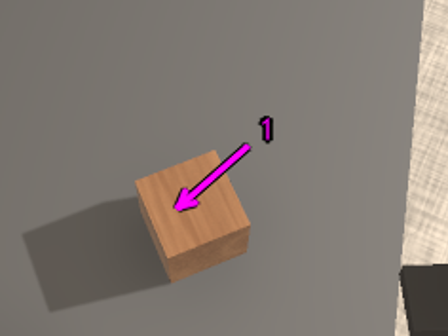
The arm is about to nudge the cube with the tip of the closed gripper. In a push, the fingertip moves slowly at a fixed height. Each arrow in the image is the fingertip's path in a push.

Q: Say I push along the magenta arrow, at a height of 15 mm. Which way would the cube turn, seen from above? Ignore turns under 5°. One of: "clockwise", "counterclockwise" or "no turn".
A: counterclockwise
